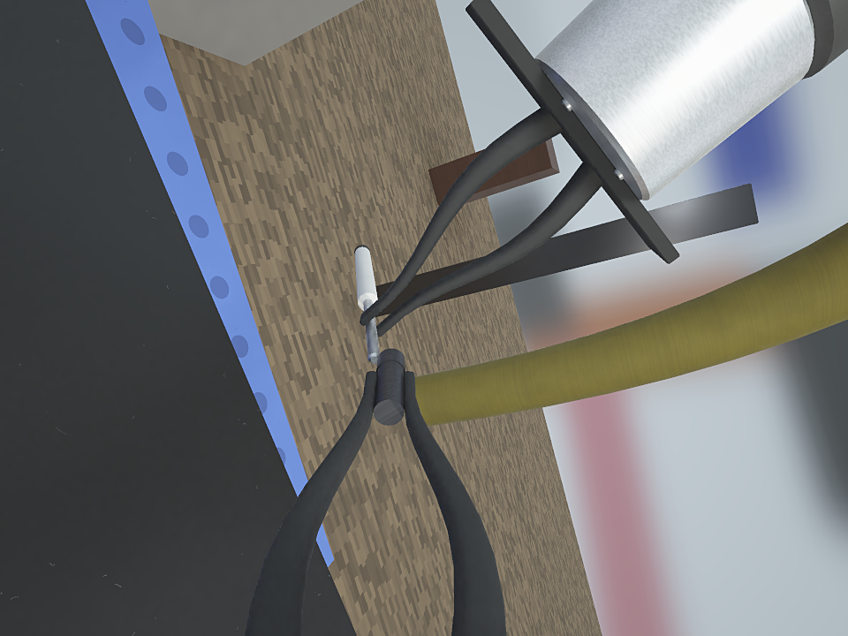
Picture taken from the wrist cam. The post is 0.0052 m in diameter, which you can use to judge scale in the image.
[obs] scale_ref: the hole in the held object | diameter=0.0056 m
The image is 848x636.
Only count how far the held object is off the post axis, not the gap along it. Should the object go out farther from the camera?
No
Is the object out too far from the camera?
Yes
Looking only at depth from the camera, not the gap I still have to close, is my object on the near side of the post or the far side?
It's on the far side.
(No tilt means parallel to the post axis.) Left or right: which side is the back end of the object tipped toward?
Left
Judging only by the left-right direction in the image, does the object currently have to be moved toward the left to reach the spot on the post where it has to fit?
Yes
